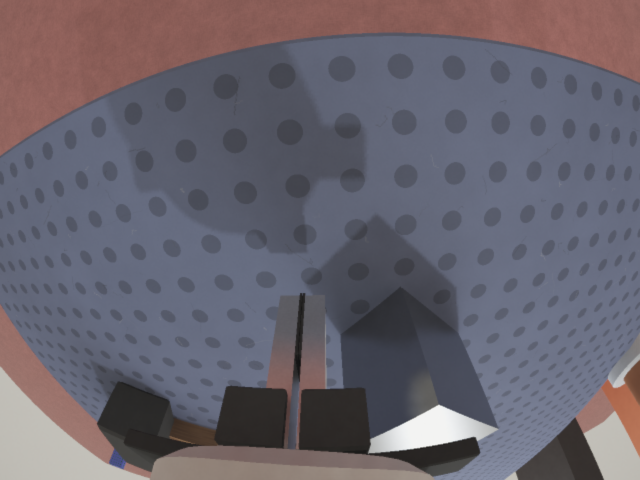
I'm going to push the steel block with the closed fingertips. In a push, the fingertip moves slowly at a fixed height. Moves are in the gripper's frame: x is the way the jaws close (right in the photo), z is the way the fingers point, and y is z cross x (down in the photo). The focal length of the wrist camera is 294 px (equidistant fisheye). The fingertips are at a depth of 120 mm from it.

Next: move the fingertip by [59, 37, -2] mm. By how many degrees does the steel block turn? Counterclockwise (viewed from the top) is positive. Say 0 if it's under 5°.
-39

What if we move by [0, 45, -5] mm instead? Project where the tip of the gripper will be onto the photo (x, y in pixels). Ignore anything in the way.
[310, 376]

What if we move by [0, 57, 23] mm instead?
[312, 349]

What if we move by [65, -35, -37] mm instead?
[520, 295]
